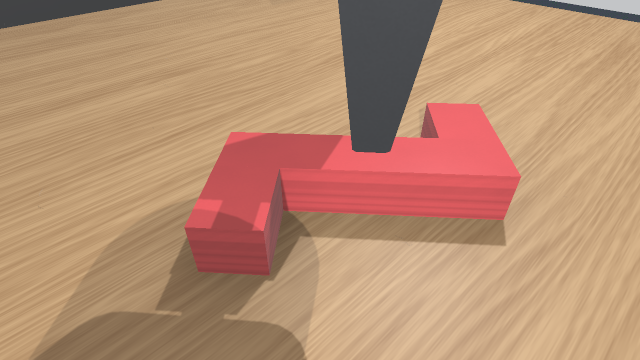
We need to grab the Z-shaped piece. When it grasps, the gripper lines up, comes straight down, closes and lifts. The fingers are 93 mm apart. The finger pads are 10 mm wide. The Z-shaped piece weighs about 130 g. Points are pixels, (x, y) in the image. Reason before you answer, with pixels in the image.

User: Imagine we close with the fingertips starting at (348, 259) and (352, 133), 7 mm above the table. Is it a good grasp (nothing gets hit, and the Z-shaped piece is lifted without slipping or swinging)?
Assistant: Way in: clear.
The fingers overlap it by 18 mm from their tips.
Width at the pads: 27 mm
Once gripped, the pads press on it head-on.
Weight: about 130 g
Center of mass: (361, 174), 5 mm horizontally from the middle of where it's gripped
The pads can hold that.
Answer: Yes
